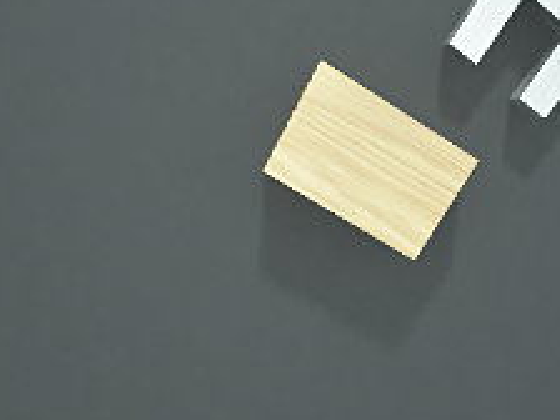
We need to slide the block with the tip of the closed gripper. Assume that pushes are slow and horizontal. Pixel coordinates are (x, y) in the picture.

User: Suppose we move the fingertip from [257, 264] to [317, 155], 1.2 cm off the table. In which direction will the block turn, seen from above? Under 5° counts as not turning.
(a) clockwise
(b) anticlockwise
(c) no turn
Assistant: a
